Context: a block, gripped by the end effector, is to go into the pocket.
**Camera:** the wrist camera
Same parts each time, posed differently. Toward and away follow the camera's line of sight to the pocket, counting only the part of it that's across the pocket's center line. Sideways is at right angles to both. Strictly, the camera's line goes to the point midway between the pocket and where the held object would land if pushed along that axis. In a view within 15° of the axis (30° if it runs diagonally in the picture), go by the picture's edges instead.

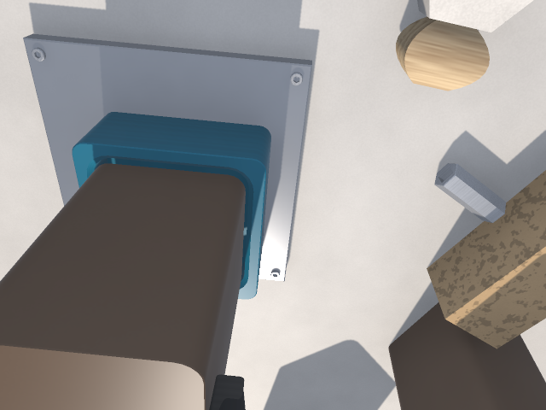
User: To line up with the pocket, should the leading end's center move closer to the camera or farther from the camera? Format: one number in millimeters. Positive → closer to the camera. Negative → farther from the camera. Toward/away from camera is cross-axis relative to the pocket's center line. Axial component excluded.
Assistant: 0.0

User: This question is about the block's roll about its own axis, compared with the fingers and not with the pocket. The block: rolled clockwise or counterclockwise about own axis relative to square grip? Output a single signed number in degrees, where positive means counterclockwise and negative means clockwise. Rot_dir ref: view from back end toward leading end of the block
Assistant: 0

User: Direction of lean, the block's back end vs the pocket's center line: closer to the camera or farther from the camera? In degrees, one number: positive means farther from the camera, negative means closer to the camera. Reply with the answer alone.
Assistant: 0

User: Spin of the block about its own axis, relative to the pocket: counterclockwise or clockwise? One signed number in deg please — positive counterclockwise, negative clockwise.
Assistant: 0

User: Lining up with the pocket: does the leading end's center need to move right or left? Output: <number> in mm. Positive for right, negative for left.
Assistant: 0.0

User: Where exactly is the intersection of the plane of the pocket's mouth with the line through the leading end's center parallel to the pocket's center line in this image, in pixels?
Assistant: [173, 230]

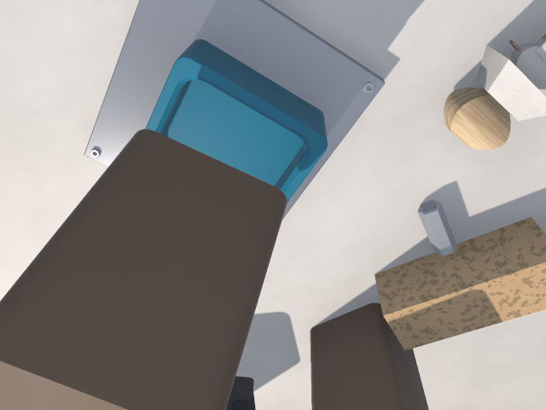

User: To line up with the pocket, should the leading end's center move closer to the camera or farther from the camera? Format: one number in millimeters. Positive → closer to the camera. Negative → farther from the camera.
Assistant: 2.9

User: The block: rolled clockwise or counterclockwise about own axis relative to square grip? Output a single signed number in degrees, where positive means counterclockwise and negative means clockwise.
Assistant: -18

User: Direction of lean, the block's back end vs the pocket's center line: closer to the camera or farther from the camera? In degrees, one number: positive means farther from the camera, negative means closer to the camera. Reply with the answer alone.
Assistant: 13

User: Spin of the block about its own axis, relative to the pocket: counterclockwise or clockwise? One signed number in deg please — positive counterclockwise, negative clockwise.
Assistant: 7

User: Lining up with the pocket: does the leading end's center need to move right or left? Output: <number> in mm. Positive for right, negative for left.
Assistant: 3.0

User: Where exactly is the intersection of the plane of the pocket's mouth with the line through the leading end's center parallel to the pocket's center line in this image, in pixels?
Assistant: [212, 168]

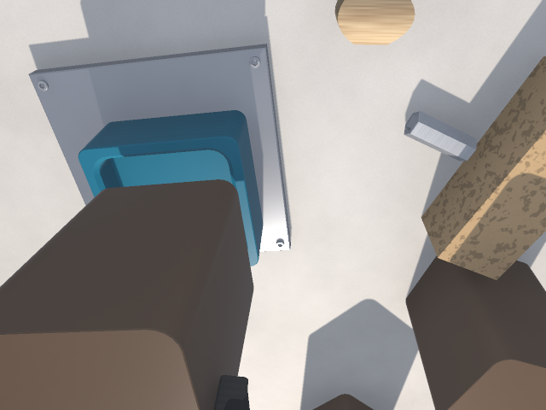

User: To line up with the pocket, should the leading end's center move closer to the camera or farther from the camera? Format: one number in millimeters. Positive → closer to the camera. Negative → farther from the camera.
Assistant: -4.7

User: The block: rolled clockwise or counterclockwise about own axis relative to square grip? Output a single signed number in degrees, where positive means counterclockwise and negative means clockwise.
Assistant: 11

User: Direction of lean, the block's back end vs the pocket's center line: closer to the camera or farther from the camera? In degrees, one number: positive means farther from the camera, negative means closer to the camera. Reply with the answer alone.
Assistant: -6

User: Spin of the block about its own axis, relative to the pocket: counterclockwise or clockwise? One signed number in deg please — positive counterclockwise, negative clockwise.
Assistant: 0

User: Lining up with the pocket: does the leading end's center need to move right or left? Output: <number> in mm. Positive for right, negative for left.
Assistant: -7.5

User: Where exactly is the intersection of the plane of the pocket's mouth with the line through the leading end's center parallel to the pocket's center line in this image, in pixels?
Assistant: [192, 211]

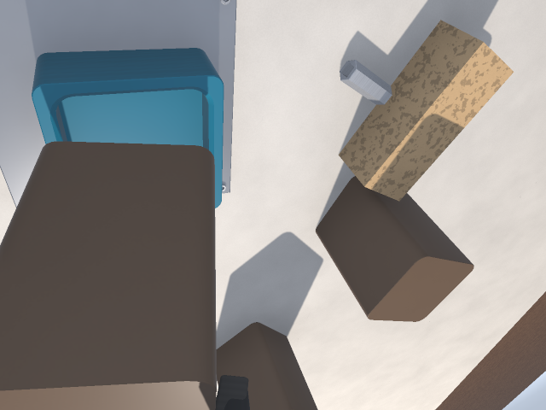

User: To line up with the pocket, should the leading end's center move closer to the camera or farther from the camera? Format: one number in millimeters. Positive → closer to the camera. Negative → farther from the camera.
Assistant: -0.3

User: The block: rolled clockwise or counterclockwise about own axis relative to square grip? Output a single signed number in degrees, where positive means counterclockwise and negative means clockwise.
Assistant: -3

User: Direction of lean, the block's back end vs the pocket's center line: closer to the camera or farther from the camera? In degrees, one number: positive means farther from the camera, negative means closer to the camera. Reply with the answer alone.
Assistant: 5

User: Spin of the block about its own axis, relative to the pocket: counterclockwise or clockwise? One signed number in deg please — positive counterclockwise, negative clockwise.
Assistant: 0

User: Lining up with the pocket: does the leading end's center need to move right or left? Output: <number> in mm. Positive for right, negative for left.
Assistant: 5.3

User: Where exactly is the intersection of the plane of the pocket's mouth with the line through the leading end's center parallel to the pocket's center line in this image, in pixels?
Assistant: [130, 159]
